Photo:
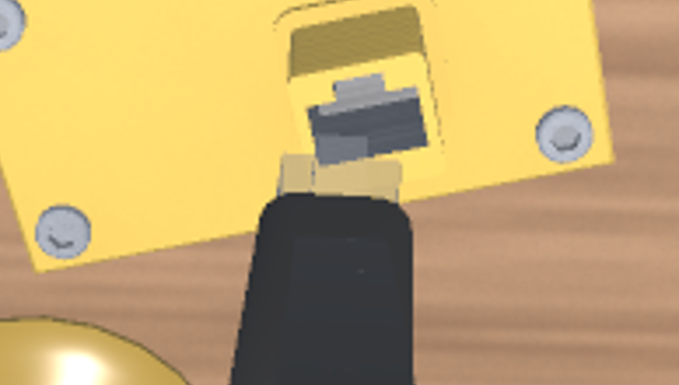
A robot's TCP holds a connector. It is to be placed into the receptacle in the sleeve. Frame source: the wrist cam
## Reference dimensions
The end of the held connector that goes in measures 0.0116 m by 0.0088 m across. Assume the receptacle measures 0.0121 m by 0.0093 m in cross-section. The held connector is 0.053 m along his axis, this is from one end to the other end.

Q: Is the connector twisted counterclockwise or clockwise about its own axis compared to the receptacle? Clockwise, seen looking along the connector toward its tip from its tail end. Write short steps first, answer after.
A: Across its tip, its midline runs from (282, 182) to (398, 189)
Matched to the receptacle, that would run from (283, 195) to (397, 175)
So it's rolled about 15° clockwise
Answer: Clockwise
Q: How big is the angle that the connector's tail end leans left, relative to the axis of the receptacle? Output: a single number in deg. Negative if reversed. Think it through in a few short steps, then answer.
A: Tip at (340, 185)
10 mm back along its center line: (336, 229)
If it were straight, that would be at (340, 228)
The difference has a component of 4.5 px left
At about 10.56 px/mm, that's 4.5 / 10.56 = 0.4 mm
Its tail end leans asin(0.4 / 10) = 2° that way, so its tip points right
Answer: 2
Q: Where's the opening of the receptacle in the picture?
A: (367, 126)
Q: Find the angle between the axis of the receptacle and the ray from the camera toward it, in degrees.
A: 22 degrees
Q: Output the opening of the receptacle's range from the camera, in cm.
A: 18.0 cm
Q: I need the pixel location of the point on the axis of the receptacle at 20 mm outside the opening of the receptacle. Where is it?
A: (371, 204)
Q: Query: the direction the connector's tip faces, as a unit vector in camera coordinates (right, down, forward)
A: [0.04, -0.49, 0.87]
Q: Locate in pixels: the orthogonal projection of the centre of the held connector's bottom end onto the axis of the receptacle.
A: (370, 180)
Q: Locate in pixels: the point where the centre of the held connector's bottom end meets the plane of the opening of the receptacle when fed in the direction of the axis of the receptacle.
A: (339, 131)
